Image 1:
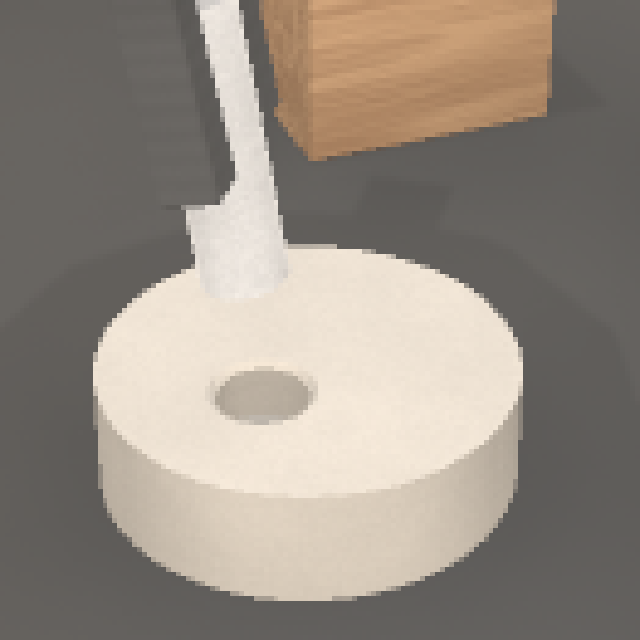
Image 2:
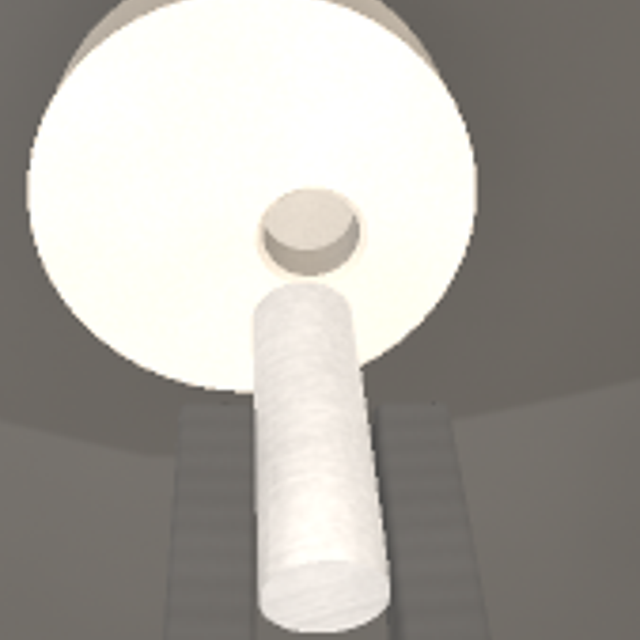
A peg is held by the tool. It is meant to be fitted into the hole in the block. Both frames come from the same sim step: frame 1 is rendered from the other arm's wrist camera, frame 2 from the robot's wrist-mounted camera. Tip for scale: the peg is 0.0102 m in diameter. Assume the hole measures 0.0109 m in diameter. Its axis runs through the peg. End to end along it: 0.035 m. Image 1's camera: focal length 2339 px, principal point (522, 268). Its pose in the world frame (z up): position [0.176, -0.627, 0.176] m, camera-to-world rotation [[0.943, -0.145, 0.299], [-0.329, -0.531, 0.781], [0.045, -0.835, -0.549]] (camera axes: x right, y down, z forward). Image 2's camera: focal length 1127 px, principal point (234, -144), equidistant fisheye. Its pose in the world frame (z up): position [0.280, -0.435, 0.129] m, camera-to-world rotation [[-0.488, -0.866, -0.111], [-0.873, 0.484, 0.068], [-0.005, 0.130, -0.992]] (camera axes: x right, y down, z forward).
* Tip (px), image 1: (245, 275)
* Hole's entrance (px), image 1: (262, 391)
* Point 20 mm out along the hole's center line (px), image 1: (259, 245)
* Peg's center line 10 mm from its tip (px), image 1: (229, 199)
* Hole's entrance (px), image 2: (312, 237)
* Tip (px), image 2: (302, 320)
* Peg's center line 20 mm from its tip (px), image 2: (314, 462)
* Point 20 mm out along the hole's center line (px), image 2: (324, 329)
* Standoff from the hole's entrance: 14 mm
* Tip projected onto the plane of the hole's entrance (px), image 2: (295, 255)
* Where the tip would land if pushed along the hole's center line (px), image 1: (247, 379)
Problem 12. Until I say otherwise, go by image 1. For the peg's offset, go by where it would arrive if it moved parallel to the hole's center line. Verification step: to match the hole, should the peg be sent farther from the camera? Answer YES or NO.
NO
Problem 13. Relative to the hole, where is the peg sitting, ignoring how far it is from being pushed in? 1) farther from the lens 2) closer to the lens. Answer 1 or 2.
1
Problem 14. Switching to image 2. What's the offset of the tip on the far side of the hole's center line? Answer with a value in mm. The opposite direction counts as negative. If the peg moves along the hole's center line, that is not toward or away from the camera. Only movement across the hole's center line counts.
+2
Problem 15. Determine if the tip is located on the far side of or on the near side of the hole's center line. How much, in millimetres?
2 mm to the far side
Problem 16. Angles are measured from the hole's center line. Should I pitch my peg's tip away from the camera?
Yes.
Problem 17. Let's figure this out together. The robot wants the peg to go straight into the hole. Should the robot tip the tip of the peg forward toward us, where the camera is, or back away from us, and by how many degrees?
Back away from us, 9 degrees.
